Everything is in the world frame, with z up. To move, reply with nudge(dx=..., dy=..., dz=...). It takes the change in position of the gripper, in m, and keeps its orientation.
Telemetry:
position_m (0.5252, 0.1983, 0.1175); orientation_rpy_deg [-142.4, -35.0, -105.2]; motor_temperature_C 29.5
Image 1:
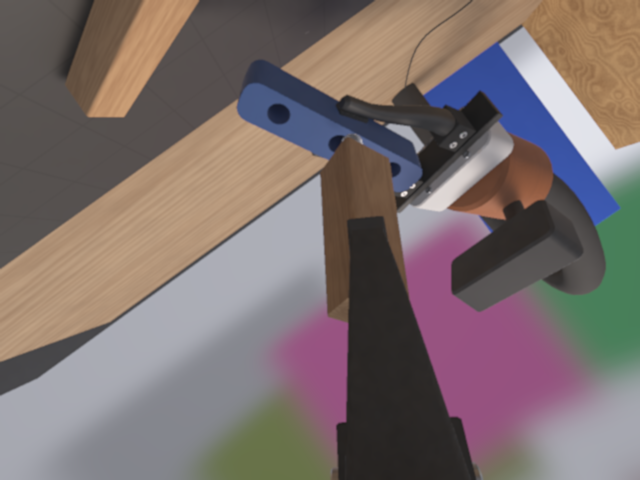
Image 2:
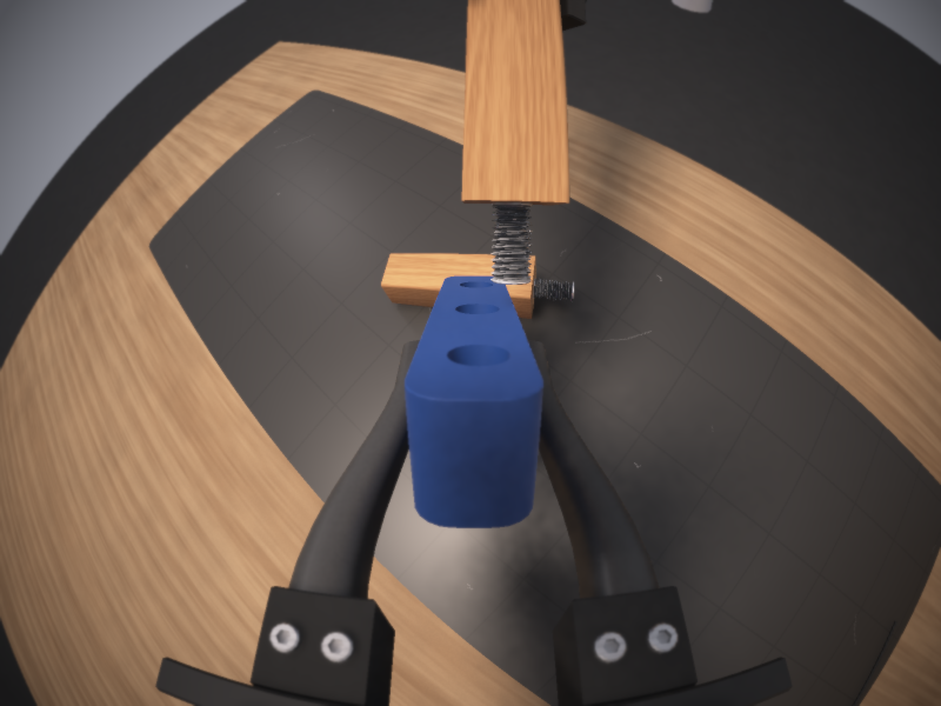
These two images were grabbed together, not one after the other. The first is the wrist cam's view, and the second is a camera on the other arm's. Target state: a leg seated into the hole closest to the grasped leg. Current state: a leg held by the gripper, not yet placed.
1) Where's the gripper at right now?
(0.5252, 0.1983, 0.1175)
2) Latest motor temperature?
29.5 C
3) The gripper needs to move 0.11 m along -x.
nudge(dx=-0.1100, dy=0.0000, dz=0.0000)
